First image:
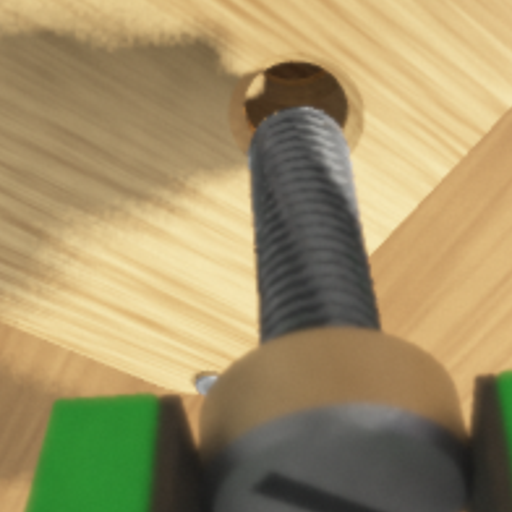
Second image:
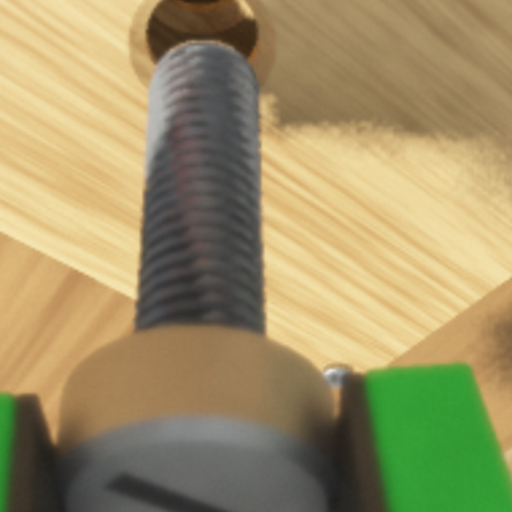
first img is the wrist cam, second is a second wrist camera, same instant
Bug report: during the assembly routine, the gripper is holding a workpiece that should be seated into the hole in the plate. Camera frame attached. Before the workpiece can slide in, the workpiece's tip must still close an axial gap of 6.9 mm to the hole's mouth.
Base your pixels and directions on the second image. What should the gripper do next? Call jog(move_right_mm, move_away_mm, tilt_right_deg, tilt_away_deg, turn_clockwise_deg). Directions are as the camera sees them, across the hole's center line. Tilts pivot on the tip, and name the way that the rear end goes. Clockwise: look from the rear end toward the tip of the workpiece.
jog(-0.1, -0.1, 2, -2, 0)
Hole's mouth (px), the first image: (297, 119)
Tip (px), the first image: (298, 152)
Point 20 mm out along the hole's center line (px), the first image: (304, 224)
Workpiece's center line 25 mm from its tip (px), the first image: (315, 293)
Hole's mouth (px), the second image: (202, 48)
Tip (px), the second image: (204, 87)
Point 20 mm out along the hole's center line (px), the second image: (206, 166)
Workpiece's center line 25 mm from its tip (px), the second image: (201, 259)
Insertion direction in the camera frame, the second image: [-0.04, -0.85, 0.53]
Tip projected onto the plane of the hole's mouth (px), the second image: (203, 49)
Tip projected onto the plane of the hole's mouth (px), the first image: (296, 118)
